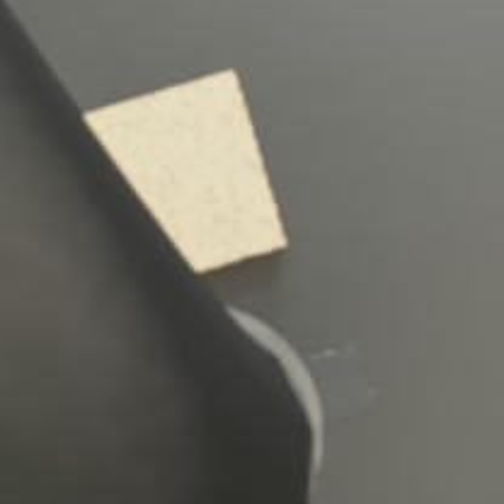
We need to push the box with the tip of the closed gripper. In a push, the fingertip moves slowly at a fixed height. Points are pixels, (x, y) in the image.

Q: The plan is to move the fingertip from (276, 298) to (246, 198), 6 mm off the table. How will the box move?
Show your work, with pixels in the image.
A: In the image, it goes mostly up.
The center of mass is at (176, 184).
The push's line passes right of the center of mass.
Pushing up, right of the center of mass, turns it counterclockwise.
Answer: It slides, and turns counterclockwise by about 15° (seen from above).
